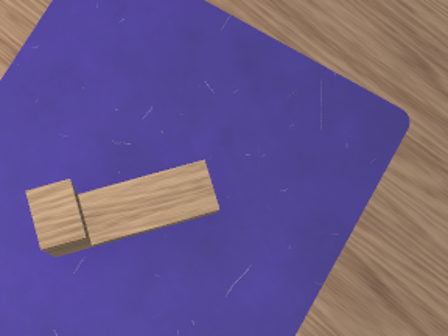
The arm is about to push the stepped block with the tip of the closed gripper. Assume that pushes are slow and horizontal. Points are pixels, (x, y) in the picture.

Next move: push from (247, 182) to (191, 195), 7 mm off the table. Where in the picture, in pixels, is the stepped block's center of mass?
(101, 213)

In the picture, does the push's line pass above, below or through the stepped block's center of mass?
Through it

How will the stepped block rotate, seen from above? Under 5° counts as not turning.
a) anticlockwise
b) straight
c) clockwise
b
